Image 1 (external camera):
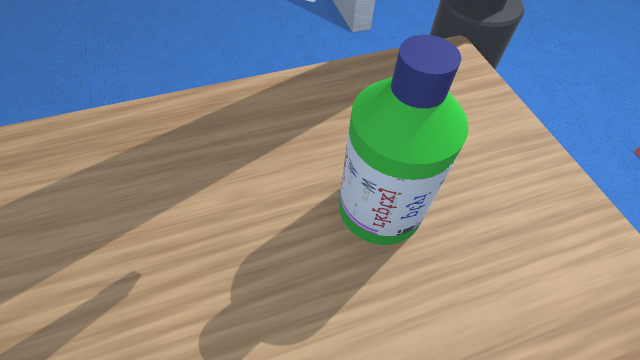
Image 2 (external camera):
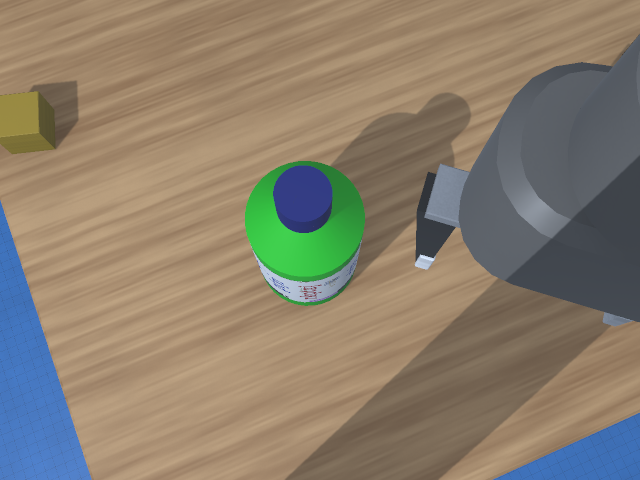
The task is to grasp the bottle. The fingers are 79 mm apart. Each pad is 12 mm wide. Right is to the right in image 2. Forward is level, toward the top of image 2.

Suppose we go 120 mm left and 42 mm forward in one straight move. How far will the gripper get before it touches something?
All the way
